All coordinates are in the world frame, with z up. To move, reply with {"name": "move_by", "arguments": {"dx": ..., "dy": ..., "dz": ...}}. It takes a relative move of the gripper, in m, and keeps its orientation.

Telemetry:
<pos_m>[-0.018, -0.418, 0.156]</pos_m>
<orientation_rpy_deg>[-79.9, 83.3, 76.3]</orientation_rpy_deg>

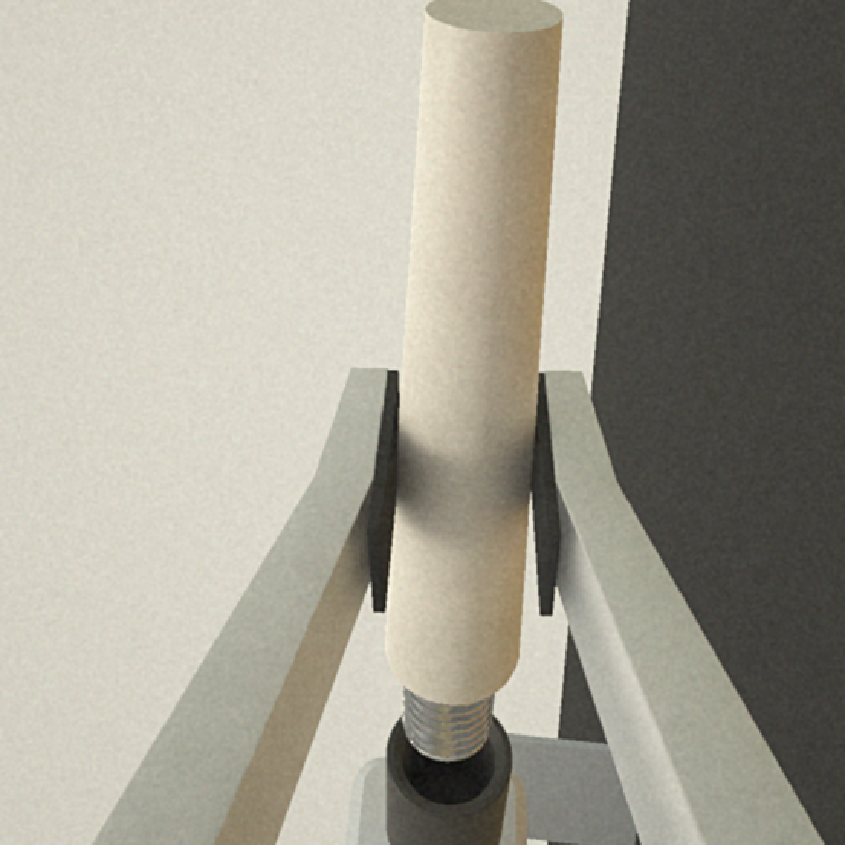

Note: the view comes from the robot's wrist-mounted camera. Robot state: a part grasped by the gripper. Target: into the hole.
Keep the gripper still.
{"name": "move_by", "arguments": {"dx": 0.000, "dy": 0.000, "dz": 0.000}}
